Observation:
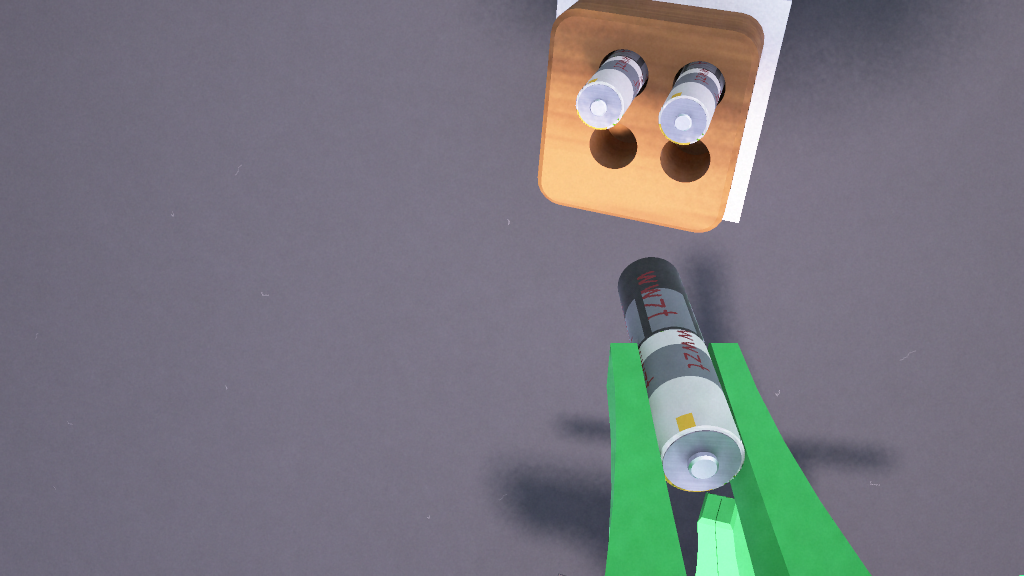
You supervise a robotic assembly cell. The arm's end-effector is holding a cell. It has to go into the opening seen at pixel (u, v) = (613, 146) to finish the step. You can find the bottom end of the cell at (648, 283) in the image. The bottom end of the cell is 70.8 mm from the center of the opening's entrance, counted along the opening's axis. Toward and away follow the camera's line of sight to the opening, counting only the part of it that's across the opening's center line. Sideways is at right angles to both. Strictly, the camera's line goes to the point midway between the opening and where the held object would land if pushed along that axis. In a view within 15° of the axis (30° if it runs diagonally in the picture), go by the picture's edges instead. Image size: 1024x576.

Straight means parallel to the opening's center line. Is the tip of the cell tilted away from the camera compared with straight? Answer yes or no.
yes

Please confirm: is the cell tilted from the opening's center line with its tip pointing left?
Yes

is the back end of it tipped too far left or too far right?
right

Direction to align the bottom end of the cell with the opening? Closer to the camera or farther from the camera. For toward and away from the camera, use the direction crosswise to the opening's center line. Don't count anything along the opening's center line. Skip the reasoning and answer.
Farther

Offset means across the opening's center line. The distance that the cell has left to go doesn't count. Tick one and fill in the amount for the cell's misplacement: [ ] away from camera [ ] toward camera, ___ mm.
Toward camera, 11 mm

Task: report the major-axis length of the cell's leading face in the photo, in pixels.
61

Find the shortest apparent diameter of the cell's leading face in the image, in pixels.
51

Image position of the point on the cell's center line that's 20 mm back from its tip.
(668, 350)

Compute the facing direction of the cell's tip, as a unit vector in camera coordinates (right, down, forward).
[0.00, -0.49, 0.87]

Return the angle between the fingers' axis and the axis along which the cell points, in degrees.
5

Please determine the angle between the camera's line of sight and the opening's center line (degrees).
23

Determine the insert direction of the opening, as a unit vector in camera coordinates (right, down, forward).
[0.32, -0.48, 0.82]

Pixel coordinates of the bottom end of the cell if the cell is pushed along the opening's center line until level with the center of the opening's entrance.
(702, 141)

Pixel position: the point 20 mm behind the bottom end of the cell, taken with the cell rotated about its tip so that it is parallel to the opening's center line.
(624, 348)
